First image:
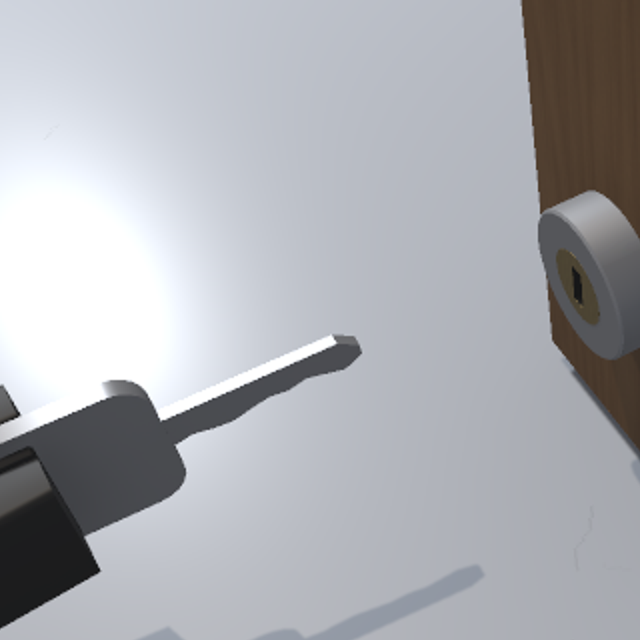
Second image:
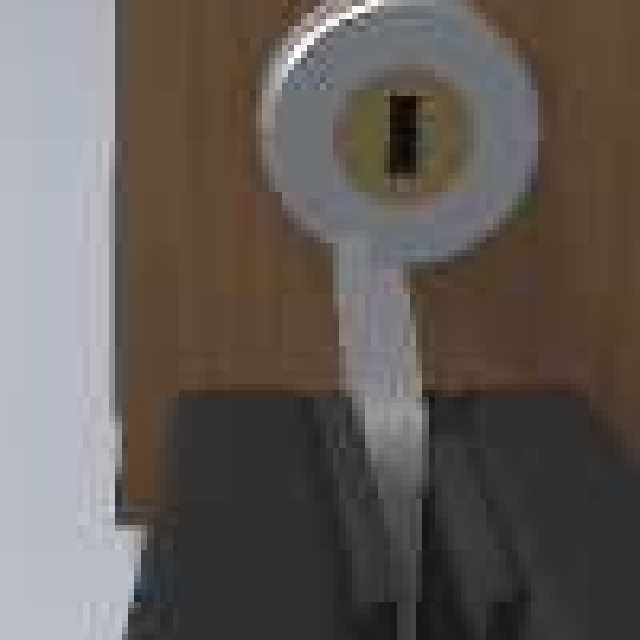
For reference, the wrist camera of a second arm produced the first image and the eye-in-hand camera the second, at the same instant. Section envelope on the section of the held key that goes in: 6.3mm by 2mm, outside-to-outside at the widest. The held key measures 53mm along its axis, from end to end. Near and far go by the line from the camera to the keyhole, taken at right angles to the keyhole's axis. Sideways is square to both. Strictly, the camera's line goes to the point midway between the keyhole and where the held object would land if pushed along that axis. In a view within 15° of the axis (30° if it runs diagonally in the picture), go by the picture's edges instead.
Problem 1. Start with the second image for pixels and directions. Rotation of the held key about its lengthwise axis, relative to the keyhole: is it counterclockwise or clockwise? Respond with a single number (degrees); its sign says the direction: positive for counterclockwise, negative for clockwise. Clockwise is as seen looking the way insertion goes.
0

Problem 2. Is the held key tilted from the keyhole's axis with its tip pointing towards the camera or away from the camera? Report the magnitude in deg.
towards, 1°

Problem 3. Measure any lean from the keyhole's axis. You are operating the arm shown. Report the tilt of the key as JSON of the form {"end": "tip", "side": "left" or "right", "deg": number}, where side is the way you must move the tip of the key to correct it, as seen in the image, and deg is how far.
{"end": "tip", "side": "left", "deg": 4}
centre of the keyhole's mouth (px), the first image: (577, 286)
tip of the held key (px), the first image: (358, 344)
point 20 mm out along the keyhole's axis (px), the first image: (458, 343)
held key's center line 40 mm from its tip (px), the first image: (90, 463)
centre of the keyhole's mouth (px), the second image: (404, 135)
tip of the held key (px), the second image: (349, 257)
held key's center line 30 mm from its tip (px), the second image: (367, 434)
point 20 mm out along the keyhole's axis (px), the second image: (434, 204)
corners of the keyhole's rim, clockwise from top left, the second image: (390, 96), (420, 96), (417, 174), (387, 174)
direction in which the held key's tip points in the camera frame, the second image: [0.06, -0.27, 0.96]
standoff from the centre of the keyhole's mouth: 3.22 cm
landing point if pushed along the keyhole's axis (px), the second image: (313, 138)
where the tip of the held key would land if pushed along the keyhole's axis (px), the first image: (550, 256)

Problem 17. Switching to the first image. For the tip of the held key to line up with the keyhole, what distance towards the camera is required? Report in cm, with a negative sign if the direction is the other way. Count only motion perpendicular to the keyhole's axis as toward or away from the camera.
0.53

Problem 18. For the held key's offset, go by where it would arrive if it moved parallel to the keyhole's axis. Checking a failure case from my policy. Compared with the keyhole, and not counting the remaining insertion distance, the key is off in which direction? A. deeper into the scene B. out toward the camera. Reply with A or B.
A
